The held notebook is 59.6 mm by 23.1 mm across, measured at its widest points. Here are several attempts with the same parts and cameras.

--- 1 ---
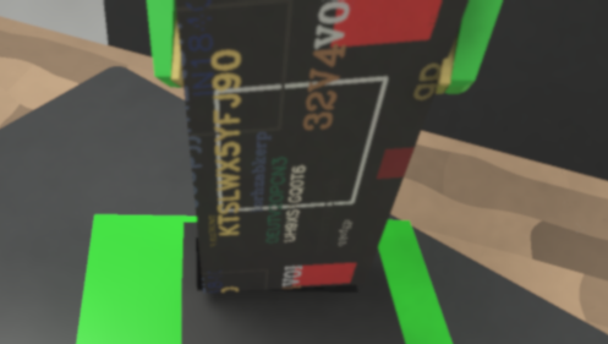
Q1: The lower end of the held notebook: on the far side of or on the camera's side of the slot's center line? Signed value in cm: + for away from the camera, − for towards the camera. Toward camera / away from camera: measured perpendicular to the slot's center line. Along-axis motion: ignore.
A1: -0.67
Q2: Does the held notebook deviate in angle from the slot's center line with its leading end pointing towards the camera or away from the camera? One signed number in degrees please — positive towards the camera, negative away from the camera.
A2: -2
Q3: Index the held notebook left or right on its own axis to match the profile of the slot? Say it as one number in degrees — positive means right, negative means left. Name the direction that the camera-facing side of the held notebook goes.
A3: 0
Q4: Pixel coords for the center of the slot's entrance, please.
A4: (274, 264)

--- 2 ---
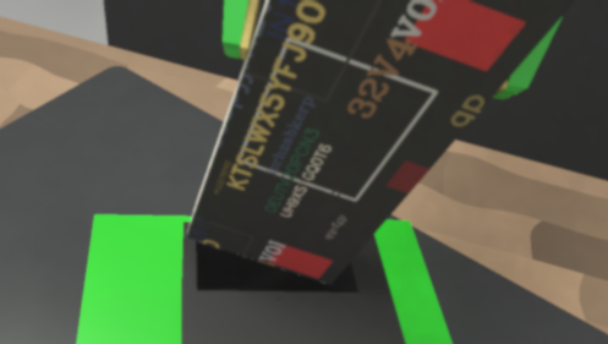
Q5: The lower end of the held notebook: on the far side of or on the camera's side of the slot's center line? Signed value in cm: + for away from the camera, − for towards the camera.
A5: +0.39
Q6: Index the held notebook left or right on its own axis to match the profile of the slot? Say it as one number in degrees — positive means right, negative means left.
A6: +13
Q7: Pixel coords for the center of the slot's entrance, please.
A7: (274, 264)

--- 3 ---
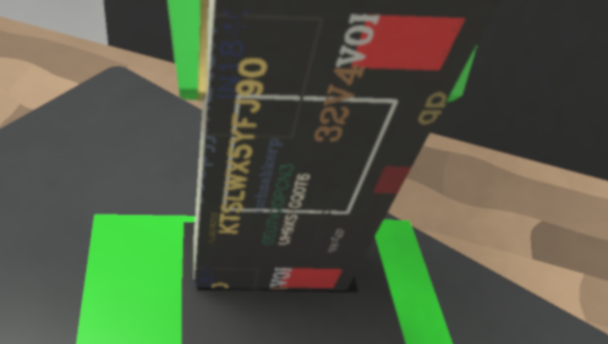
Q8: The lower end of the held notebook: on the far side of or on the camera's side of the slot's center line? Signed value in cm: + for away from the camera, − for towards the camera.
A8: -0.33
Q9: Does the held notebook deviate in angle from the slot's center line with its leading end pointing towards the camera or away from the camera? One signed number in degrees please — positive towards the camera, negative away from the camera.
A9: -1
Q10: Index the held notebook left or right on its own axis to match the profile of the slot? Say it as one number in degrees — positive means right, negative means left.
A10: 0
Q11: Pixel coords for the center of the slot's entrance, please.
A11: (274, 264)

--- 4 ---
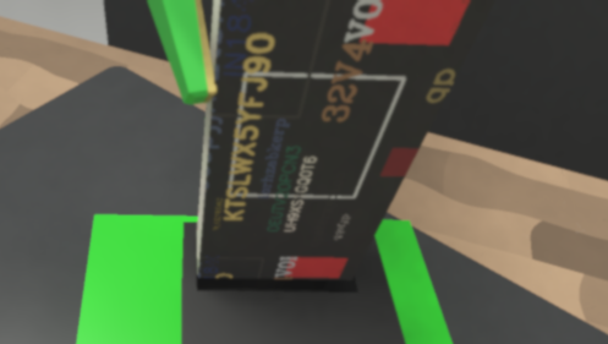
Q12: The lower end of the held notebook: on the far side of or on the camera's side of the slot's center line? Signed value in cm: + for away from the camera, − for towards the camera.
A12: -0.12
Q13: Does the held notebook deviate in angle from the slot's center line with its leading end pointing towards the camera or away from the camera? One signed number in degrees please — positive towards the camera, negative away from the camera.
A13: 0
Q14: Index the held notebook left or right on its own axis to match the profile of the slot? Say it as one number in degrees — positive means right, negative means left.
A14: 0
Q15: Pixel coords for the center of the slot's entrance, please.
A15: (274, 264)

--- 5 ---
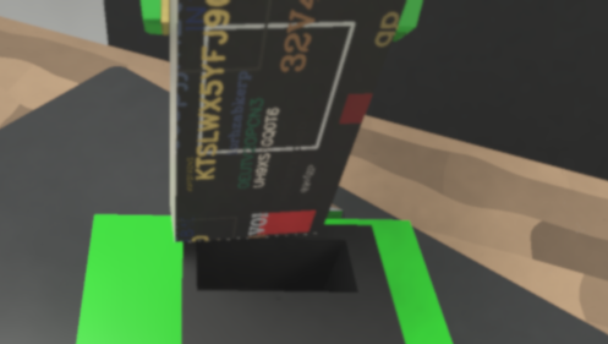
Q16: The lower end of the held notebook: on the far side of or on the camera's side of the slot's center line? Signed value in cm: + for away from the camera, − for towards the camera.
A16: +1.42
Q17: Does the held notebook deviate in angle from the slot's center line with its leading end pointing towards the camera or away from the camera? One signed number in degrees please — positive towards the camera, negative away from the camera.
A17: 0
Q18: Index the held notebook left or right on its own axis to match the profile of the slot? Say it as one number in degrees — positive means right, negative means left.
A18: -6
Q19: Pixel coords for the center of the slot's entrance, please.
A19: (274, 264)

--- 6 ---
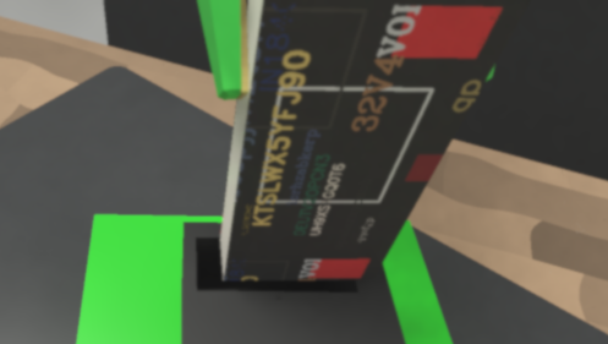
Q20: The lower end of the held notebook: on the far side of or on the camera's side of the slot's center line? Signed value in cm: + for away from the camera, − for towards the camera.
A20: +0.50
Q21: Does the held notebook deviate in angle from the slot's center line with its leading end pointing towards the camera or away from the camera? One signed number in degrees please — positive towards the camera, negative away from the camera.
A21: 0
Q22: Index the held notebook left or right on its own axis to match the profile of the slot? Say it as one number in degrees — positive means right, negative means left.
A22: -1
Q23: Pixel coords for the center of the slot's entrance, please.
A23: (274, 264)

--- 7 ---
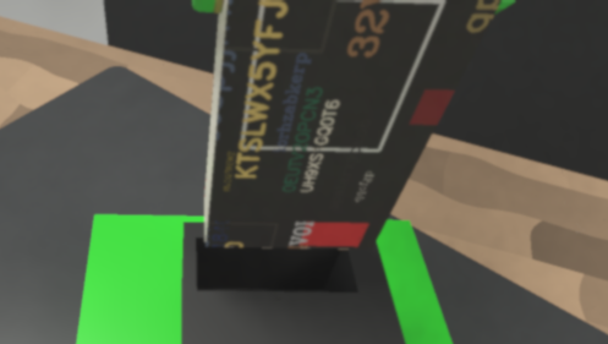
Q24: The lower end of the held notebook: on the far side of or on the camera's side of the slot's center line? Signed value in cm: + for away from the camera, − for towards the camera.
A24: 0.00
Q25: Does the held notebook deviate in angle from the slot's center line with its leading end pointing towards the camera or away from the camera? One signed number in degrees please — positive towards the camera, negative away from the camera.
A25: 0
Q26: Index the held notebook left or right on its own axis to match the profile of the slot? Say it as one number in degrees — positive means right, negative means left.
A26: 0
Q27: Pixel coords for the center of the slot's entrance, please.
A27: (274, 264)

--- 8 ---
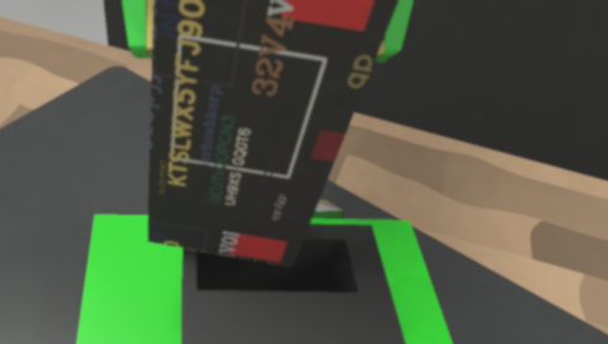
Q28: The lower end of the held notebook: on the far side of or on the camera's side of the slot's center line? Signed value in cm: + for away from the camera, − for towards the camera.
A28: +0.80
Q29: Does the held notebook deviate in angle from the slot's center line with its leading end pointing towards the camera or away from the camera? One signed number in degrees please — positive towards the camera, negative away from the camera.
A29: +2
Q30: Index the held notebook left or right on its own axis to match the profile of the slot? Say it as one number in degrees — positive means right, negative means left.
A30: +9
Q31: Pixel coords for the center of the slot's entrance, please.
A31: (274, 264)
